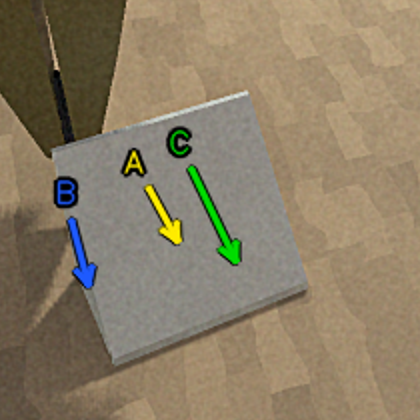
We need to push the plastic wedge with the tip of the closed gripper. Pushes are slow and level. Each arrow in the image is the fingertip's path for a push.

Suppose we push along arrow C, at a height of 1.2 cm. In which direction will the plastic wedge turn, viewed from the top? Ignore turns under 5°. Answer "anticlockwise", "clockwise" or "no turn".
clockwise
